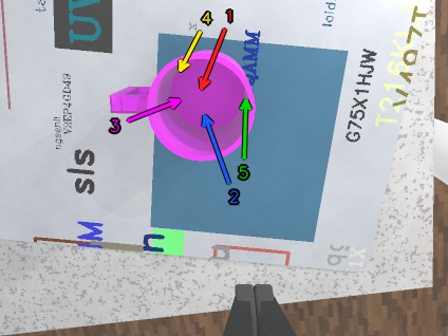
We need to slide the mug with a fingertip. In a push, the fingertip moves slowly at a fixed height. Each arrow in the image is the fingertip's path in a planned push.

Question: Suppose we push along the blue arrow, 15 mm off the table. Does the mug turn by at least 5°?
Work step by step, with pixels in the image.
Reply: The push goes from [228, 182] to [204, 116].
In the image, it goes mostly up.
The center of mass is at [196, 98]. Projected to the push's height, it's at [199, 94].
The push's line passes through the center of mass.
Pushing up, through the center of mass, slides it with almost no turn.
Answer: No.
